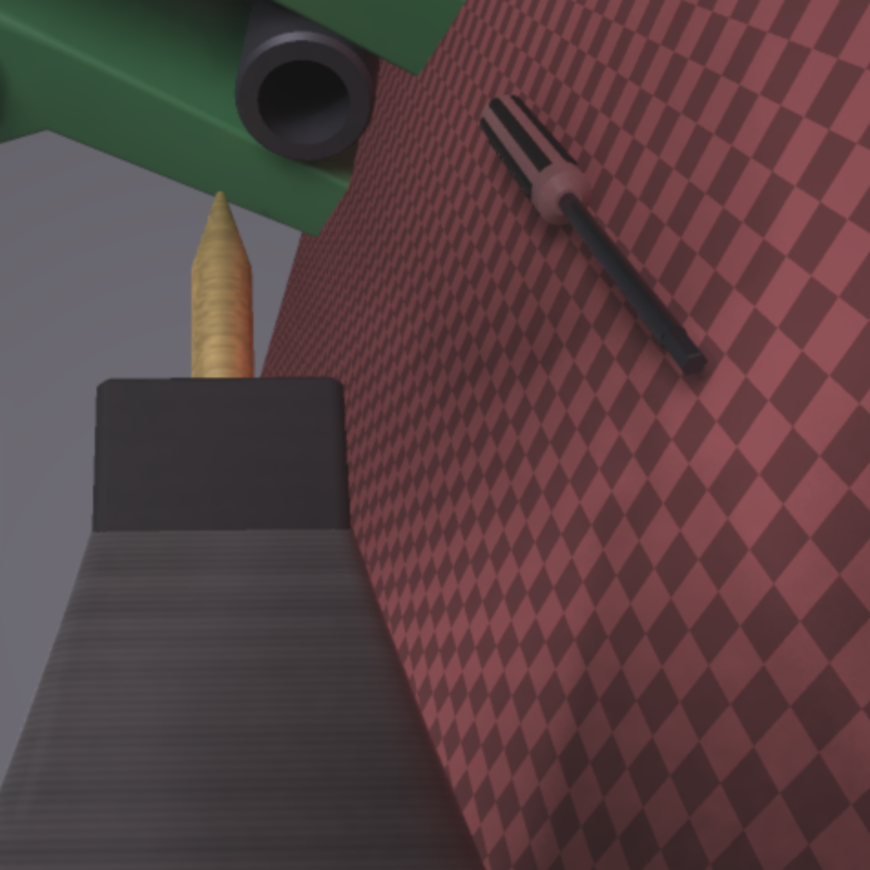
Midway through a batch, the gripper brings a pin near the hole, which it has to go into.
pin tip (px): (220, 194)
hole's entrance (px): (303, 104)
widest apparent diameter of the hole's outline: 93 px
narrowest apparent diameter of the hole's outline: 84 px
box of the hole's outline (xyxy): [257, 59, 350, 144]
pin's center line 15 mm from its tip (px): (222, 340)
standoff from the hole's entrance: 1.9 mm
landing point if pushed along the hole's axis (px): (223, 179)

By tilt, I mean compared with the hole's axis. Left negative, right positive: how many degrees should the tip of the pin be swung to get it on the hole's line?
10°

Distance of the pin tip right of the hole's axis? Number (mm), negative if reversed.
-5.5

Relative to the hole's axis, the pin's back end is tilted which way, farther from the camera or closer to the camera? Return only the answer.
farther

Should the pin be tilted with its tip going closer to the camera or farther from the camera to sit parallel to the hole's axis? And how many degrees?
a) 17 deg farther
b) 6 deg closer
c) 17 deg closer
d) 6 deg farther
d

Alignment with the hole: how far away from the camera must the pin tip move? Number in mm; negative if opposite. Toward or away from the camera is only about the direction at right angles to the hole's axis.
-9.2

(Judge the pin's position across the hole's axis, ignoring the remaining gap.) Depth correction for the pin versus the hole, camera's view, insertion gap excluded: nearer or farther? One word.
nearer
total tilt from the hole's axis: 12 deg
